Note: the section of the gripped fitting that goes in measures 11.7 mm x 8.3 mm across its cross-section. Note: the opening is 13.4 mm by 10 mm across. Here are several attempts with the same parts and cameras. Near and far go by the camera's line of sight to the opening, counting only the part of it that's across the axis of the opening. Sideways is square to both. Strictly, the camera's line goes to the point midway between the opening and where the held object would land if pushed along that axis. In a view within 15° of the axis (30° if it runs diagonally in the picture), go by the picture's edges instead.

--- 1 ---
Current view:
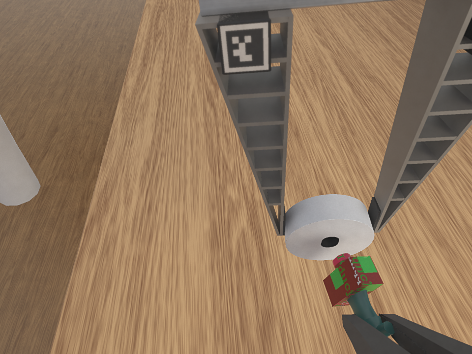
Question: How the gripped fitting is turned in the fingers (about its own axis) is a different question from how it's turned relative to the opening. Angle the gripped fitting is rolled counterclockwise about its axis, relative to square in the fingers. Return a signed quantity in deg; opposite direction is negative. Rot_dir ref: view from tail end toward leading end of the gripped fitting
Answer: -21.0
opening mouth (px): (329, 242)
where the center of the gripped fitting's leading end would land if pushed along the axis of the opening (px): (337, 241)

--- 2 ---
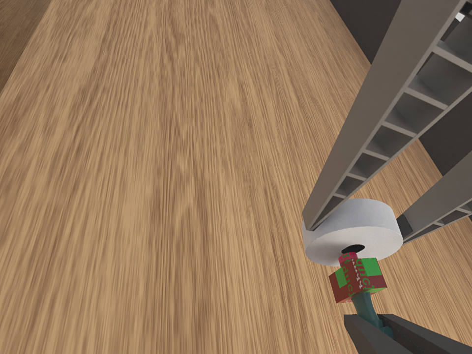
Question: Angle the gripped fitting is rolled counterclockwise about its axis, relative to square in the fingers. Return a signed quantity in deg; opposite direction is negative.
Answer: -15.4
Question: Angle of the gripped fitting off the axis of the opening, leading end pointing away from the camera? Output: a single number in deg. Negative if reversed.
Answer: -6.3
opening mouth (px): (353, 249)
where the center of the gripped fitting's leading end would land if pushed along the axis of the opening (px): (346, 253)

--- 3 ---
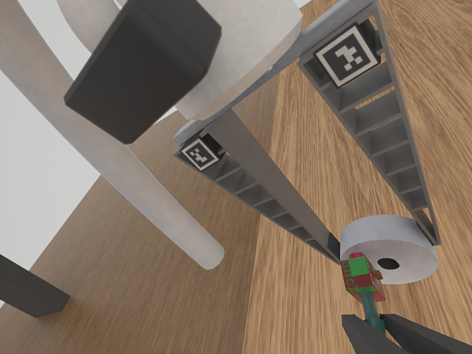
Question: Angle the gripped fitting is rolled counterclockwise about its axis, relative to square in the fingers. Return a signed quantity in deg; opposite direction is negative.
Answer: +28.2
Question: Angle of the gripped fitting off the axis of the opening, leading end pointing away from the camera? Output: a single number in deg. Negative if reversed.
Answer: -8.9
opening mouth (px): (388, 263)
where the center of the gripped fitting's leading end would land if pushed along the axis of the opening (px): (356, 251)
